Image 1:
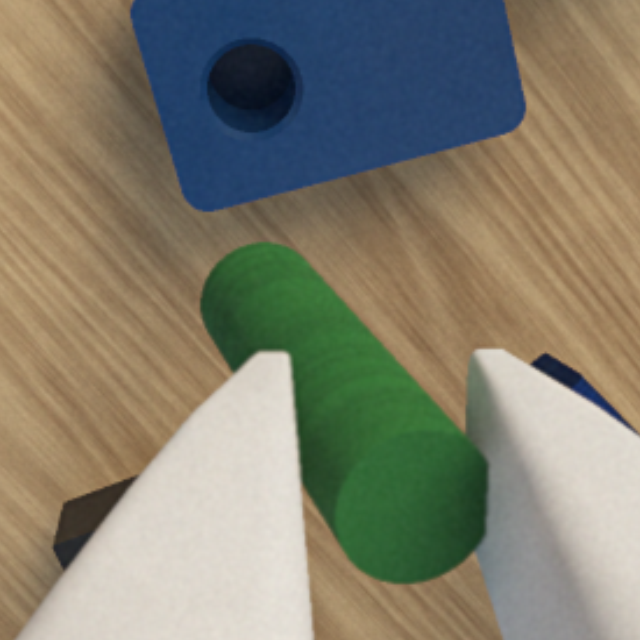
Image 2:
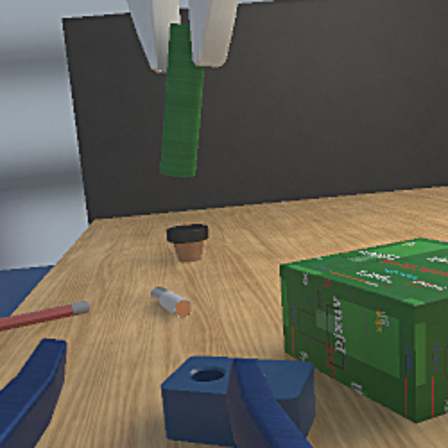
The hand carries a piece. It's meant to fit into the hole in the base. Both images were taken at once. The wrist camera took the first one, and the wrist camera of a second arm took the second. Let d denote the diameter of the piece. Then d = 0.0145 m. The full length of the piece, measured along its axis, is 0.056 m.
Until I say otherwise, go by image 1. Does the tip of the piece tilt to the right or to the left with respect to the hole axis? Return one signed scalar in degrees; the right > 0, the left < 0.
-13

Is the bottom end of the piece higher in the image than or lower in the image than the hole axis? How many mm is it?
Lower, 7.7 mm

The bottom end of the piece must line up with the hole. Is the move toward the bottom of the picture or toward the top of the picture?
Up

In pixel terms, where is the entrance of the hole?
(251, 90)

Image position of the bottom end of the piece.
(260, 301)

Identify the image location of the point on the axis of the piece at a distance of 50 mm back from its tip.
(393, 477)

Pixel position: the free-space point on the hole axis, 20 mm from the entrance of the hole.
(252, 113)

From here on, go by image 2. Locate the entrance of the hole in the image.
(207, 373)

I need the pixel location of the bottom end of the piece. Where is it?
(177, 173)

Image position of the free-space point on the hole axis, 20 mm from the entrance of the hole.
(203, 331)

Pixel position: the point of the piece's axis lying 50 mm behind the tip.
(187, 43)

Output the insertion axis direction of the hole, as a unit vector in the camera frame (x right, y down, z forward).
[0.09, 0.97, 0.22]

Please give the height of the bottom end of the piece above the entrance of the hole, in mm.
91.2 mm

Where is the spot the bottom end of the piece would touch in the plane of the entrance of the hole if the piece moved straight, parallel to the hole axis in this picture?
(197, 380)

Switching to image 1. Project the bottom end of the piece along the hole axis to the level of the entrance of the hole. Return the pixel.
(253, 134)

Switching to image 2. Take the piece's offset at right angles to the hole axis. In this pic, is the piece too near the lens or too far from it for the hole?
Too near

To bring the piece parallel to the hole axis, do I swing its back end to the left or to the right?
Left

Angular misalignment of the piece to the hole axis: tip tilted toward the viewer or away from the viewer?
Away

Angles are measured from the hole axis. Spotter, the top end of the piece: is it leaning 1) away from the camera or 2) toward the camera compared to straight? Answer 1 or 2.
2
